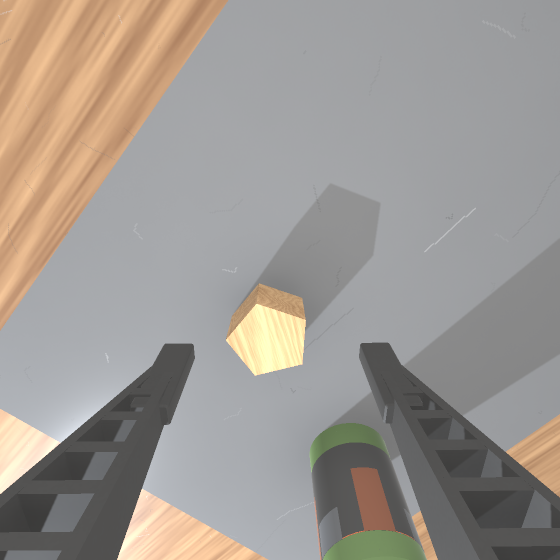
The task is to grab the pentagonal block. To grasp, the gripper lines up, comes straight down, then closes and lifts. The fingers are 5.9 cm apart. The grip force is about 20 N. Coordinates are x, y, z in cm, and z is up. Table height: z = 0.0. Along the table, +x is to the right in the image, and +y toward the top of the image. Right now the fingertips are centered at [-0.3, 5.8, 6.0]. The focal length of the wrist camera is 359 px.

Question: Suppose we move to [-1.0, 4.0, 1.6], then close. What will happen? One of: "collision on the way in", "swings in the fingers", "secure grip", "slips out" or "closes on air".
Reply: secure grip

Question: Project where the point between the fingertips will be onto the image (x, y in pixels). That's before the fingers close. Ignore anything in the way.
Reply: [263, 332]

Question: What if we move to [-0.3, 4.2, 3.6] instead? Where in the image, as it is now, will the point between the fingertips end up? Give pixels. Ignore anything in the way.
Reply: [277, 353]
